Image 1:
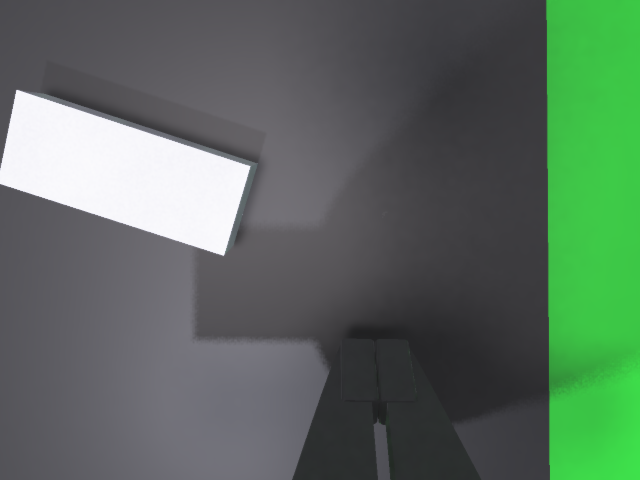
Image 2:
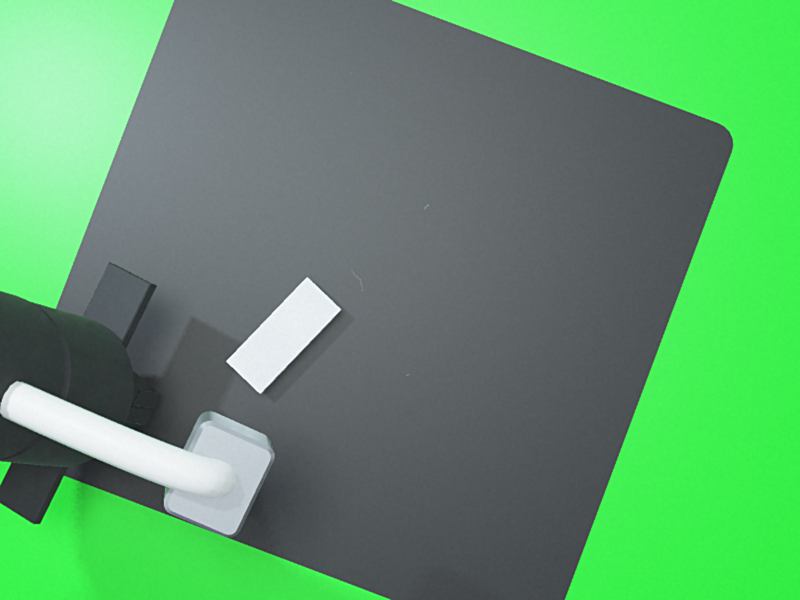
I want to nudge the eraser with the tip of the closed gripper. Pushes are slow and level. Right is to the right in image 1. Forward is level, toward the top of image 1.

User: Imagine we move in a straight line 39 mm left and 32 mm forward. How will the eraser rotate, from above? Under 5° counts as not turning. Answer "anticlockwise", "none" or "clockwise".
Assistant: none

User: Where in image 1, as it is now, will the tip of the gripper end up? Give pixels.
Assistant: (212, 225)

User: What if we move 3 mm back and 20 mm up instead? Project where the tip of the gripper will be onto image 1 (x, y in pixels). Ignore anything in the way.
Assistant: (380, 401)

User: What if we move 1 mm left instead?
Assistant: (367, 350)

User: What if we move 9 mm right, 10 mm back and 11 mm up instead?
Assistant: (412, 409)
